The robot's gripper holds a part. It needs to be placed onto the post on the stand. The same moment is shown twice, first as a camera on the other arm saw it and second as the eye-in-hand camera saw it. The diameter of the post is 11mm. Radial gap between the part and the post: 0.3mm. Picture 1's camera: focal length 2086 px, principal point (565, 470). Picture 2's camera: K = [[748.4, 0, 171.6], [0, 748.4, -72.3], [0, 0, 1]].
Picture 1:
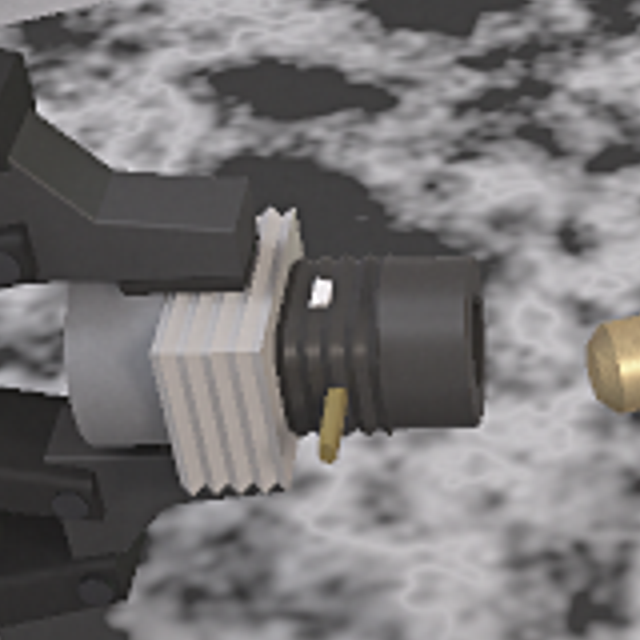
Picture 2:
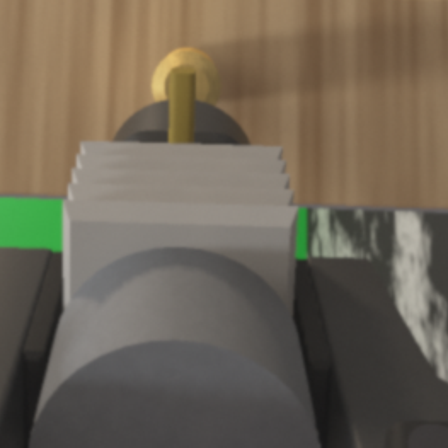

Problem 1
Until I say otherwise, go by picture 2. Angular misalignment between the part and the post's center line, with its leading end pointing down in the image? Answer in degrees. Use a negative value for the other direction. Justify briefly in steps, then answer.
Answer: Leading end at (181, 167)
30 mm back along its center line: (177, 316)
If it were straight, that would be at (175, 222)
The difference has a component of 98.4 px down in the image
At about 10.6 px/mm, that's 98.4 / 10.6 = 9.3 mm
Its tail end leans asin(9.3 / 30) = 18° that way, so its leading end points up in the image
So: -18

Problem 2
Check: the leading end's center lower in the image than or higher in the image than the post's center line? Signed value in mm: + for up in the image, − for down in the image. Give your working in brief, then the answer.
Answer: Leading end at (181, 167), post at (186, 86)
Gap along the axis ≈ 11.6 mm
Pushed straight on, it lands at (182, 153)
Its miss has a component of 66.8 px down in the image
Scale that way ≈ 6.61 px/mm
Offset = 66.8 / 6.61 = 10.1 mm
So: -10.1

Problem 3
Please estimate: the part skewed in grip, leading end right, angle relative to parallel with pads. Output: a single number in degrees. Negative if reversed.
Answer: 0

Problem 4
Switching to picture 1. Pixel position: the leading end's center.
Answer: (477, 341)

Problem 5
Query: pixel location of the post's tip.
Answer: (593, 372)

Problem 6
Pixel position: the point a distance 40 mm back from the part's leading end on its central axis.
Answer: (150, 351)

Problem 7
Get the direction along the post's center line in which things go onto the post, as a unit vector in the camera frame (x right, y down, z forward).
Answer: [0.96, -0.22, 0.18]

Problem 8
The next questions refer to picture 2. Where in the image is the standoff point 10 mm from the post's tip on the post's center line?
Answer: (185, 92)

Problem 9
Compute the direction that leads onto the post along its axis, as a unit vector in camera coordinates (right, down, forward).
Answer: [0.03, 0.13, 0.99]

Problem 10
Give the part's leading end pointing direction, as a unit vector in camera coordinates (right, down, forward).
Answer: [0.02, -0.18, 0.98]

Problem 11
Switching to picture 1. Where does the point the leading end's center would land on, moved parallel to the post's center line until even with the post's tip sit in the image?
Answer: (569, 321)

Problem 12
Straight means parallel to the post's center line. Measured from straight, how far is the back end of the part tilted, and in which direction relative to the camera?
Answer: 15°, away from the camera

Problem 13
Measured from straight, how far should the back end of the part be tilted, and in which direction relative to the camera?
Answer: 15°, toward the camera
